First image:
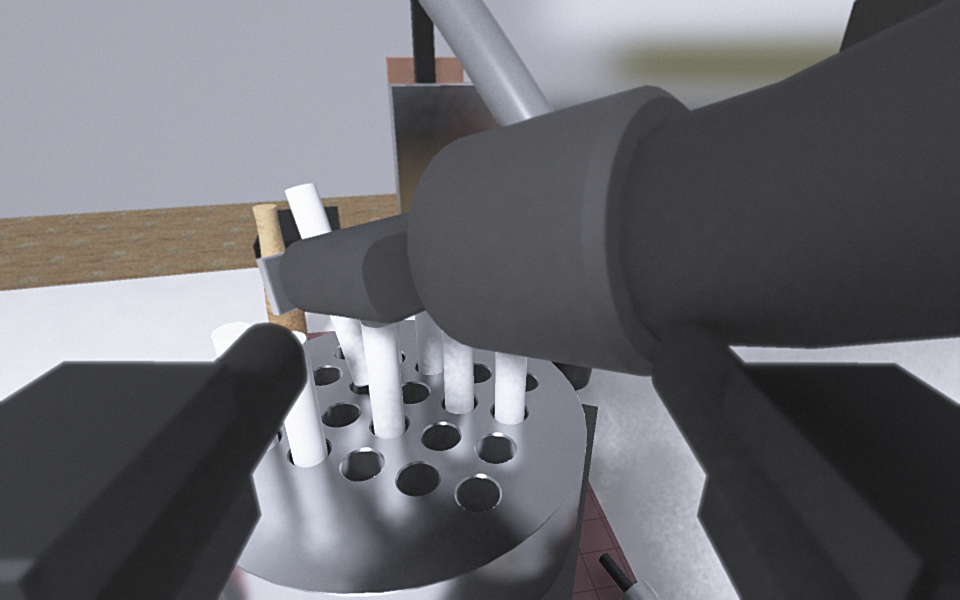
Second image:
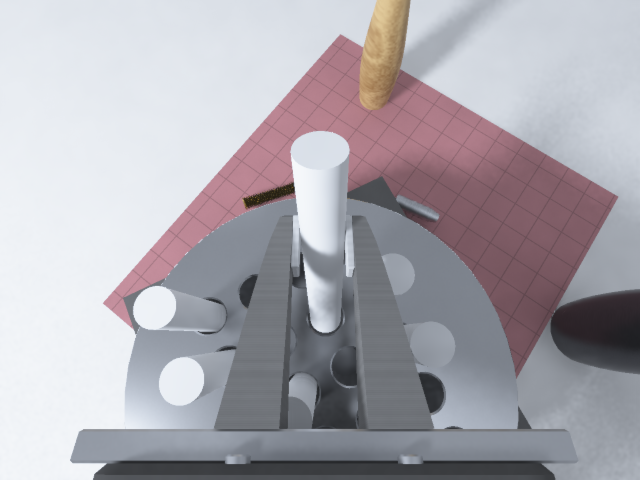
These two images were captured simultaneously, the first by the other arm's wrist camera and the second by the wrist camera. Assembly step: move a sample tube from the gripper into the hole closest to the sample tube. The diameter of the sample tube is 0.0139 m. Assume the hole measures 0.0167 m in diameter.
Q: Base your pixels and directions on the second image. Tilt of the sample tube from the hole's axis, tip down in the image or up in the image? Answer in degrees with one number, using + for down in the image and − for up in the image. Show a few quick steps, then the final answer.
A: Tip at [325, 319]
50 mm back along its center line: [323, 260]
If it were straight, that would be at [326, 312]
The difference has a component of 52.6 px up in the image
At about 2.96 px/mm, that's 52.6 / 2.96 = 17.8 mm
Its upper end leans asin(17.8 / 50) = 21° that way, so its tip points down in the image
Answer: 21
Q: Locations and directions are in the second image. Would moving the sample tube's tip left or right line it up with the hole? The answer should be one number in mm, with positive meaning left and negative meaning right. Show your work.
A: Tip at [325, 319], hole at [325, 316]
Gap along the axis ≈ 2.4 mm
Pushed straight in, it lands at [325, 319]
Its miss has a component of 0.1 px left
Scale that way ≈ 2.13 px/mm
Offset = 0.1 / 2.13 = 0.0 mm
Answer: 0.0
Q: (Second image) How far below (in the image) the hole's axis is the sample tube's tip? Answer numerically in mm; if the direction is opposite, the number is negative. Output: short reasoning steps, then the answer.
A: Tip at [325, 319], hole at [325, 316]
Gap along the axis ≈ 2.4 mm
Pushed straight in, it lands at [325, 319]
Its miss has a component of 2.6 px down in the image
Scale that way ≈ 2.18 px/mm
Offset = 2.6 / 2.18 = 1.2 mm
Answer: 1.2
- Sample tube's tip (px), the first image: [368, 380]
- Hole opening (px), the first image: [367, 383]
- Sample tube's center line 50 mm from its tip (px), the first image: [335, 287]
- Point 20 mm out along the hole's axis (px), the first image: [363, 350]
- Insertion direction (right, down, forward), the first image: [0.00, 0.89, 0.45]
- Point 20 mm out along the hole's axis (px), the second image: [325, 314]
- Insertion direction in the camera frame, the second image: [0.01, 0.26, 0.97]
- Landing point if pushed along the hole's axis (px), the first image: [368, 384]
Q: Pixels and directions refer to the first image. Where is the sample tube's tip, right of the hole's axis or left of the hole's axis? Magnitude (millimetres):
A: Right, 0.6 mm
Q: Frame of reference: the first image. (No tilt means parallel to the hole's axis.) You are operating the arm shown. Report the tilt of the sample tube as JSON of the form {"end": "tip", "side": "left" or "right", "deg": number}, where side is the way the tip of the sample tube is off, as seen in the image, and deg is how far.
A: {"end": "tip", "side": "right", "deg": 11}
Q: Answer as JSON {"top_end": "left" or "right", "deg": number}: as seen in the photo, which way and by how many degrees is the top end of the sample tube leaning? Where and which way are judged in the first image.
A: {"top_end": "left", "deg": 11}
